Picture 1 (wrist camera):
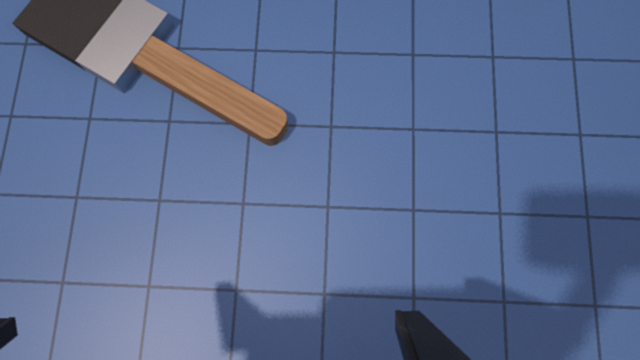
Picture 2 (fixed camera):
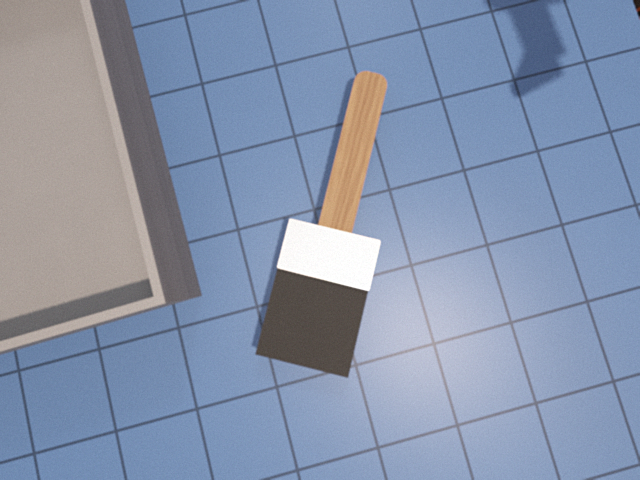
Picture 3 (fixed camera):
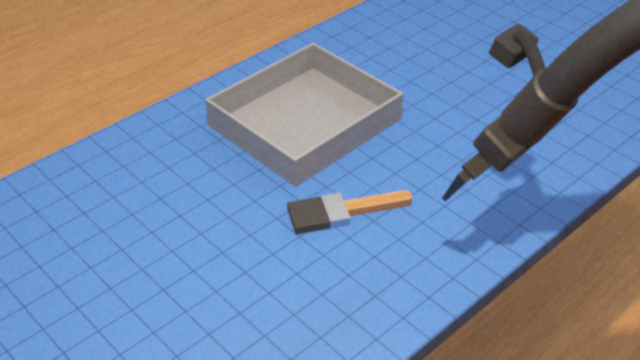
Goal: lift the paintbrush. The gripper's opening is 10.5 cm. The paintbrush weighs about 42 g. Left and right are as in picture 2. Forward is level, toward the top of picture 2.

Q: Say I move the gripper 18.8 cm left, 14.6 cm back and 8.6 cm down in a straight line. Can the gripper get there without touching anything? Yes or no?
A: No
